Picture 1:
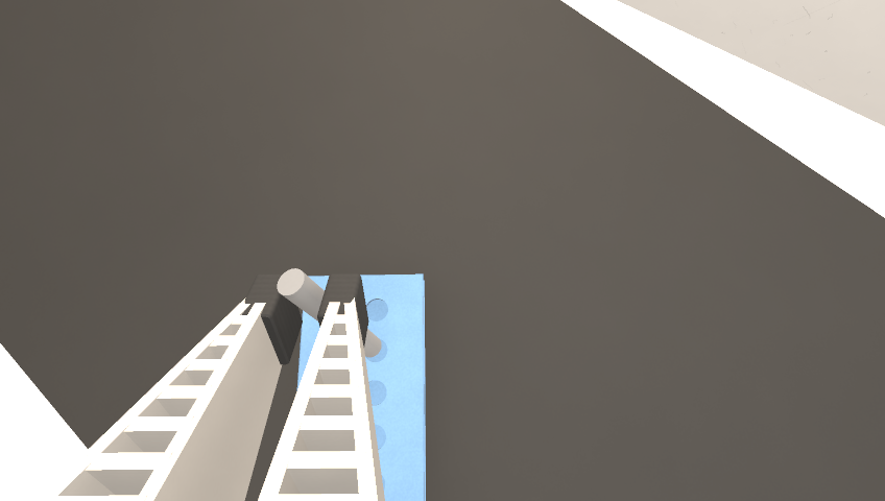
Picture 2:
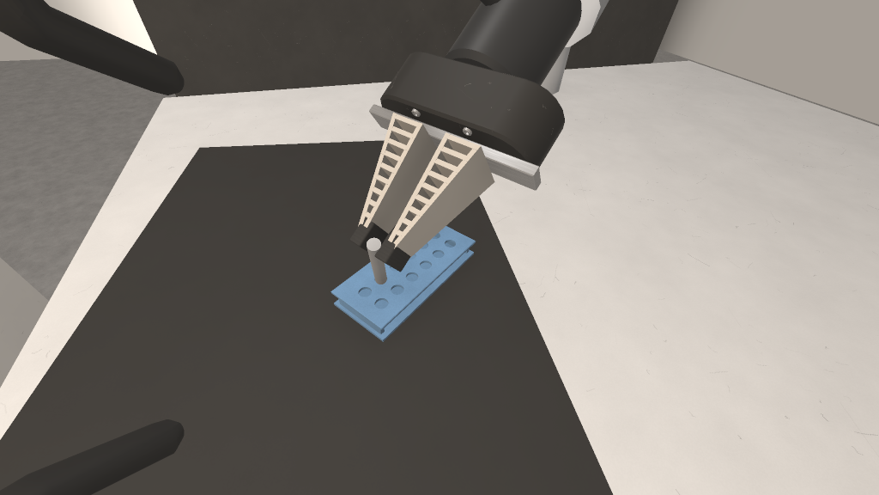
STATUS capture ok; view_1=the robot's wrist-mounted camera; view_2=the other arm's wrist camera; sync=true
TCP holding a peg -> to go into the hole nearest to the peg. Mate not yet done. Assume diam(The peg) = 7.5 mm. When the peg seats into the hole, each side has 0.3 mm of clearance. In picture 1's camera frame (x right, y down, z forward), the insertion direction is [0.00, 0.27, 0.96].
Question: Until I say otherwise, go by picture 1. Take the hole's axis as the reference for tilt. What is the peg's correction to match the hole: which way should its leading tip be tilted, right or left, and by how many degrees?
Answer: Left, 15 degrees
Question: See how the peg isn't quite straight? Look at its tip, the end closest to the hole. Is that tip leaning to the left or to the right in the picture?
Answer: Right
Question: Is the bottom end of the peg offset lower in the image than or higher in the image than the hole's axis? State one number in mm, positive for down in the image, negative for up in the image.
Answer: -1.1
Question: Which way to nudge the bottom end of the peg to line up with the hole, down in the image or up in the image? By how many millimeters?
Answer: 1.1 mm down
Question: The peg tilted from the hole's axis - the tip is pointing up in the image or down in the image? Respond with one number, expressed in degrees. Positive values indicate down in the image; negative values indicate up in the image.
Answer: 16
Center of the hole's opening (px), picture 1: [375, 350]
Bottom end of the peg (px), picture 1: [371, 346]
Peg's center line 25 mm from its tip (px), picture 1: [338, 320]
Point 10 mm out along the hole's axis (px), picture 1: [371, 349]
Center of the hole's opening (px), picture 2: [381, 278]
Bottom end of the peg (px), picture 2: [381, 279]
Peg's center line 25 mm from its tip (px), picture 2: [377, 263]
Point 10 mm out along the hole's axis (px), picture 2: [380, 268]
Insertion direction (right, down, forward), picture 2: [-0.04, 0.74, 0.68]
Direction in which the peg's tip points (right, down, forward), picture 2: [-0.08, 0.43, 0.90]
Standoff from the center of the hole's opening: 1.8 mm
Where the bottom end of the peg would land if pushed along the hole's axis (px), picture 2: [381, 280]
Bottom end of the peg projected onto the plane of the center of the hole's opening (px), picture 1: [372, 347]
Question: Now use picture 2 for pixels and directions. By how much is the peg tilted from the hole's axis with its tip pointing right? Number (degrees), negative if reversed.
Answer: 2
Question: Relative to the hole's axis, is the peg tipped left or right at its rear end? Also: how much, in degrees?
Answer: 2 deg left
